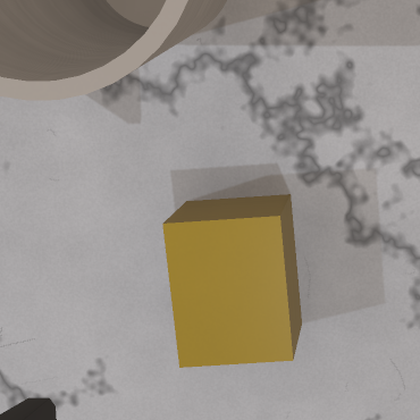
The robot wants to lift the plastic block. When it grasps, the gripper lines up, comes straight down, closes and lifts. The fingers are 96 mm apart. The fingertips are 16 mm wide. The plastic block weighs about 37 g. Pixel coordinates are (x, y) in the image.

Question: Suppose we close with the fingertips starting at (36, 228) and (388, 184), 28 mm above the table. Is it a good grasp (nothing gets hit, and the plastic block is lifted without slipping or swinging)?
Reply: Yes.
